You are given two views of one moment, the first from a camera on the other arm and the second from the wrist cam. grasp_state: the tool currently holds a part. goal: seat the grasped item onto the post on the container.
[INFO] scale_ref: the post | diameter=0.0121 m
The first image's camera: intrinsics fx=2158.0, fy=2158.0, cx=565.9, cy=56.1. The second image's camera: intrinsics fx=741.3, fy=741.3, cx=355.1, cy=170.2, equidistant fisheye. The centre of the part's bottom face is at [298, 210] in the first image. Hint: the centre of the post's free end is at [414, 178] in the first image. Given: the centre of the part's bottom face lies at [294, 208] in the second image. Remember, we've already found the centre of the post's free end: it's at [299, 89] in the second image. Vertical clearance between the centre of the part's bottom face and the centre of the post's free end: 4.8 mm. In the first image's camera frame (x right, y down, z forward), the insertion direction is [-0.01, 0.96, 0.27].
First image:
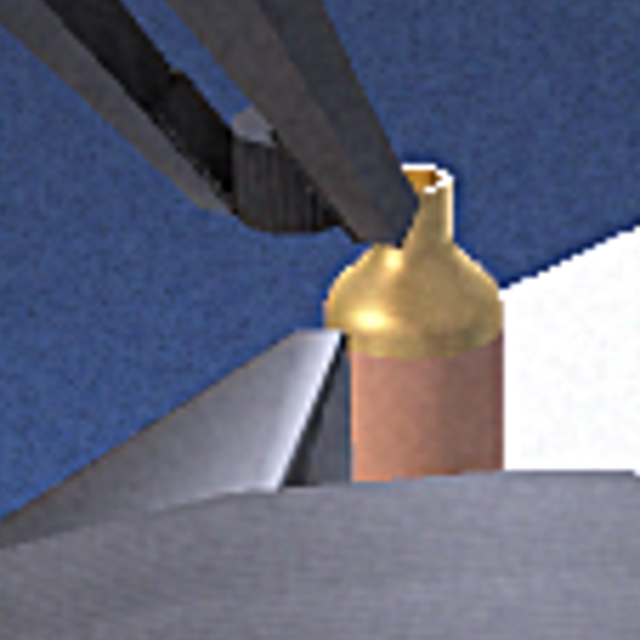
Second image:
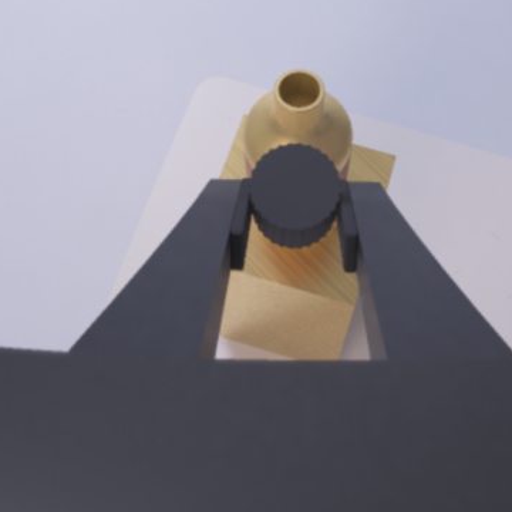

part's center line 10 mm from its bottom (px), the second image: [294, 192]
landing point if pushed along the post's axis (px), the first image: [298, 240]
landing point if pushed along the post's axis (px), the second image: [294, 216]
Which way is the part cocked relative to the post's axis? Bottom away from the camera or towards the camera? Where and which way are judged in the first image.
away
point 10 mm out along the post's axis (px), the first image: [413, 119]
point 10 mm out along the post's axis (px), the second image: [300, 66]
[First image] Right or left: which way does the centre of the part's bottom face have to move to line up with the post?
right
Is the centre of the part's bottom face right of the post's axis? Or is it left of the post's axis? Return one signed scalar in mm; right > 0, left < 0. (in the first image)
-17.7
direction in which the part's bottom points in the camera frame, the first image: [0.02, 0.94, 0.34]
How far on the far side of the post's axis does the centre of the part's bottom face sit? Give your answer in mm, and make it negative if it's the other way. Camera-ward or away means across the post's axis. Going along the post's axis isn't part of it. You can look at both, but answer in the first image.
-26.8
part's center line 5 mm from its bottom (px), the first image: [296, 178]
